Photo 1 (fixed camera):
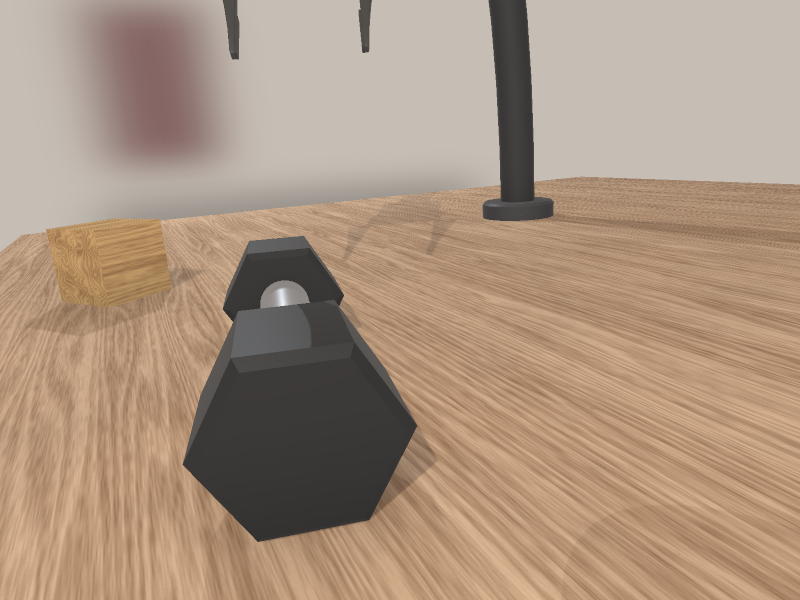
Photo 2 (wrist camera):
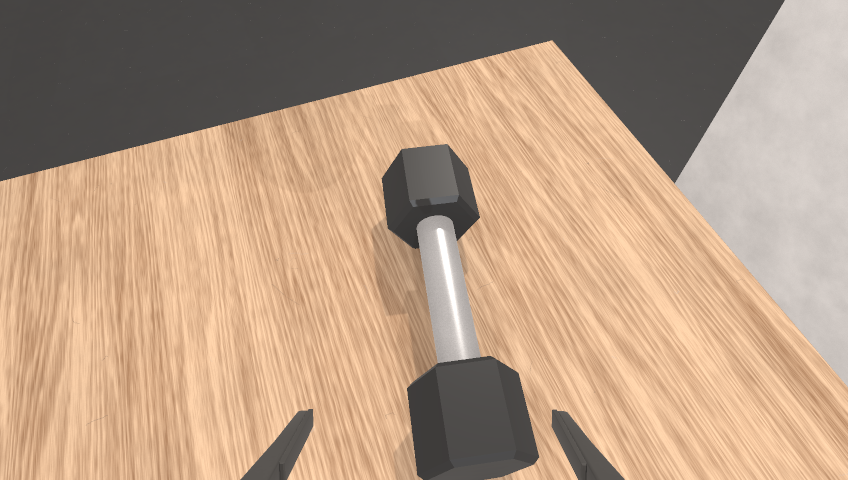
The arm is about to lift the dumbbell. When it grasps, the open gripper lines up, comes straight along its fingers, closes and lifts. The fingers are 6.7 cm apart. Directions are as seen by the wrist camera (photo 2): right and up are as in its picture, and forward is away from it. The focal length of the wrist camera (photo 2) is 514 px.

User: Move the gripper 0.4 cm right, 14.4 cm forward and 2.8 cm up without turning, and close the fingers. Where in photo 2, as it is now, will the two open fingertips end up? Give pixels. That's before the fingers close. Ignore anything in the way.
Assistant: [375, 279] and [494, 279]

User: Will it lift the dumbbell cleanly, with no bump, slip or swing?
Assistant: No.

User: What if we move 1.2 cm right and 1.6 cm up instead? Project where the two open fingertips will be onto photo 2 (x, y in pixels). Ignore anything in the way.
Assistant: [354, 360] and [593, 361]

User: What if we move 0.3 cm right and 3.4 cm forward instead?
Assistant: [344, 383] and [536, 383]
